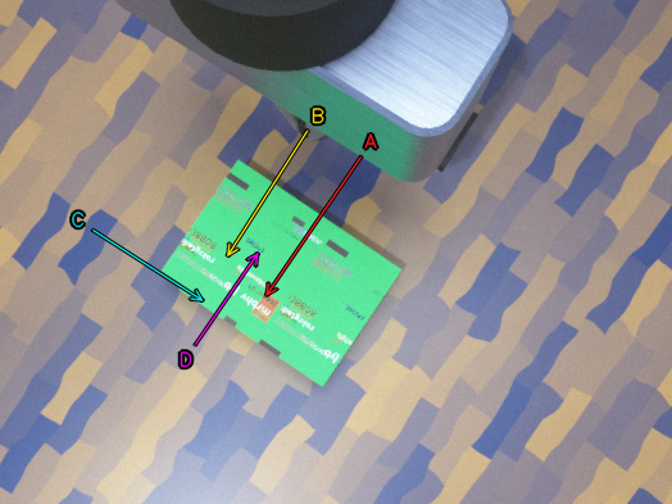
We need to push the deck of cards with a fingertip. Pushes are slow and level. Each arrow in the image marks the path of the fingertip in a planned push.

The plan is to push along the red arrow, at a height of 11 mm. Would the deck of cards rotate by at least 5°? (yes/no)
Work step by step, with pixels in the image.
The push goes from (361, 156) to (266, 294).
In the image, it goes mostly down.
The center of mass is at (281, 275).
The push's line passes through the center of mass.
Pushing down, through the center of mass, slides it with almost no turn.
Answer: no
